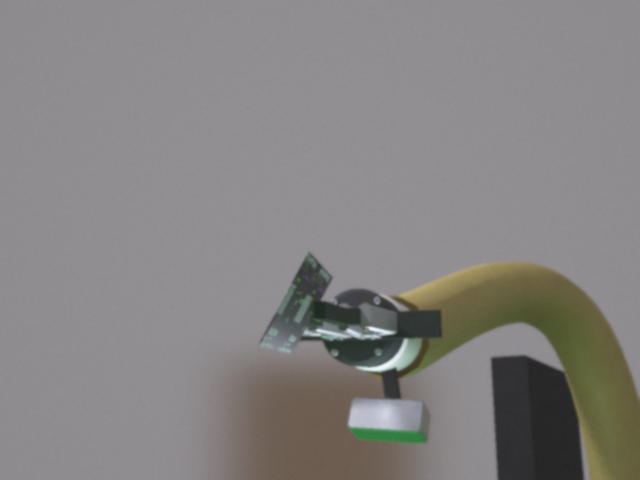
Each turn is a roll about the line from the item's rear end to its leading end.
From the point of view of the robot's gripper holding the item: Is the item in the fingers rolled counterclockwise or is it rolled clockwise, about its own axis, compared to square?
counterclockwise

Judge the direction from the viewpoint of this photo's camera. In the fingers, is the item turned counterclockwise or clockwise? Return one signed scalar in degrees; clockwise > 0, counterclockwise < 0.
28

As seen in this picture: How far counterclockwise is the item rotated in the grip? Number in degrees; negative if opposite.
-28
